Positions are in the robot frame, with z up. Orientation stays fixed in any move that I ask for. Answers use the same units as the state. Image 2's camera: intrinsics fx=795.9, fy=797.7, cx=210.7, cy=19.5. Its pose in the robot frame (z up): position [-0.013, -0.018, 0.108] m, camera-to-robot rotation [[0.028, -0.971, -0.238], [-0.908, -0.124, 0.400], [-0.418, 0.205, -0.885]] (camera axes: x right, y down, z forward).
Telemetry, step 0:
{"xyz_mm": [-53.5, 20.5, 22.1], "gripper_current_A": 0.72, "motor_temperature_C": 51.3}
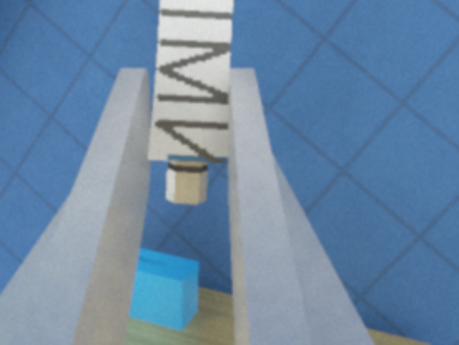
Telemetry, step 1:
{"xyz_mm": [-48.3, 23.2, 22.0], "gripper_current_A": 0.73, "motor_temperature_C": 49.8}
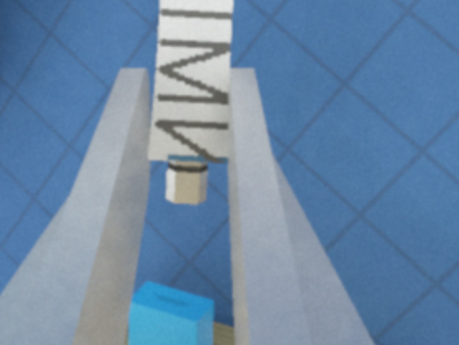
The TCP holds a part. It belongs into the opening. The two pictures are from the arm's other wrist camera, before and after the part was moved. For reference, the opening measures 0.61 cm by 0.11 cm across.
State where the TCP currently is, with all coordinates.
[-48.3, 23.2, 22.0]
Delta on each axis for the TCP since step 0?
[5.2, 2.7, -0.1]
